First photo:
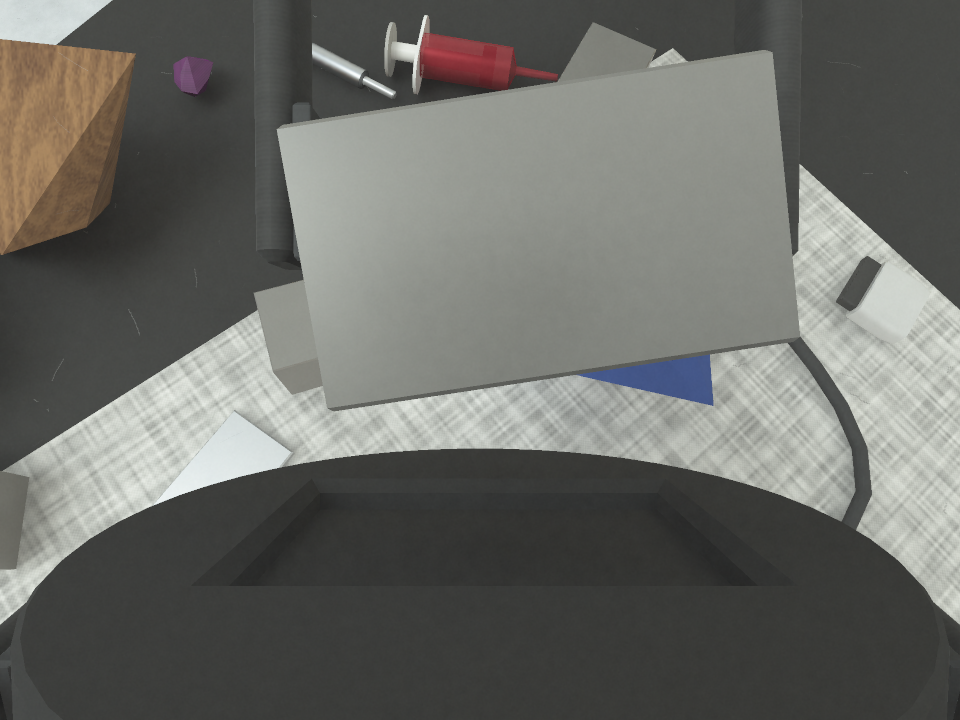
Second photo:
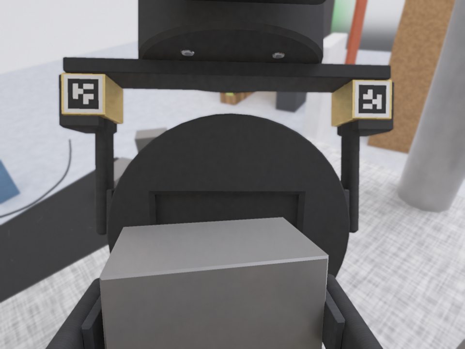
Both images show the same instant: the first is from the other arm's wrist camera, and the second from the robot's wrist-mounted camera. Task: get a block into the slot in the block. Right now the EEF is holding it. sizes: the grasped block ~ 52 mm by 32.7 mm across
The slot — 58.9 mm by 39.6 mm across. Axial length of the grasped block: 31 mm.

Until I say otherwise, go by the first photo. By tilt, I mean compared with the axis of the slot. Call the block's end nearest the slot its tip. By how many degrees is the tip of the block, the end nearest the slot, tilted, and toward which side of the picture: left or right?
8° to the right

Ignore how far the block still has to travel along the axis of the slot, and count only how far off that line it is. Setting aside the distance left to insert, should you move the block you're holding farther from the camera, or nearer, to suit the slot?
Farther

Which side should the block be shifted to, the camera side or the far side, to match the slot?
The far side, 0.7 mm.

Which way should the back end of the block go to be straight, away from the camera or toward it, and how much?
Away from the camera, 3 degrees.

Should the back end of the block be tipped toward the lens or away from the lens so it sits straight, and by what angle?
Away from the lens, 3°

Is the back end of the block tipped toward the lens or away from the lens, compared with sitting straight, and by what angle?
Toward the lens, 3°

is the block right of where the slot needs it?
yes

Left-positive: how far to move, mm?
7.5 mm

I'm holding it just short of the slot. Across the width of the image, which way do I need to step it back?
To the left.
